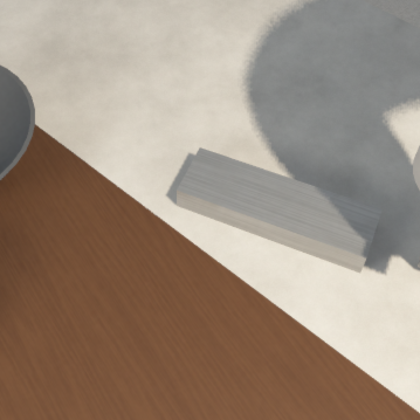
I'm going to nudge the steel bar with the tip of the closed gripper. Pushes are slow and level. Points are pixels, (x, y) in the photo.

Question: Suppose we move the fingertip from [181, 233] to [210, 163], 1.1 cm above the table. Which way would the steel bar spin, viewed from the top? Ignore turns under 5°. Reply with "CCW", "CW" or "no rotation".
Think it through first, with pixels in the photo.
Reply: In the photo, it goes mostly up.
The center of mass is at [276, 207].
The push's line passes left of the center of mass.
Pushing up, left of the center of mass, turns it clockwise.
Answer: CW
